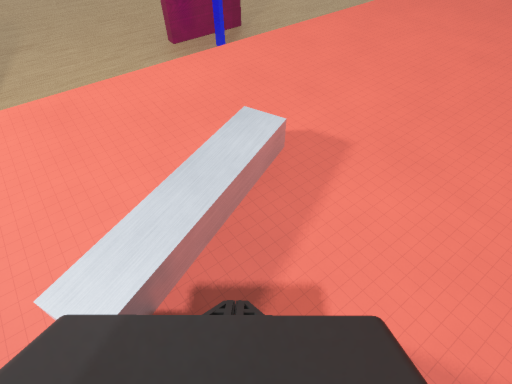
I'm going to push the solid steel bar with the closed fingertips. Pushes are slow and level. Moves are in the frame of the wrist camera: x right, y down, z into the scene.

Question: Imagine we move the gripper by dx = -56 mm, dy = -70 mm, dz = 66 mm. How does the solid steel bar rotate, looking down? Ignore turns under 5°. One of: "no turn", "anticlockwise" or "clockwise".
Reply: clockwise

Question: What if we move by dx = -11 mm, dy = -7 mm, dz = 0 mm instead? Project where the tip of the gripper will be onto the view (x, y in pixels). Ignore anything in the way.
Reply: [211, 291]

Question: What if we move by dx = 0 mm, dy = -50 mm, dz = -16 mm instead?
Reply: [233, 195]

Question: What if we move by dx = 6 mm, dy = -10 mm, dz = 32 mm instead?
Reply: [249, 267]

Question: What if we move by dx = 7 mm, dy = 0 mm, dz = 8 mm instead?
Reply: [251, 300]
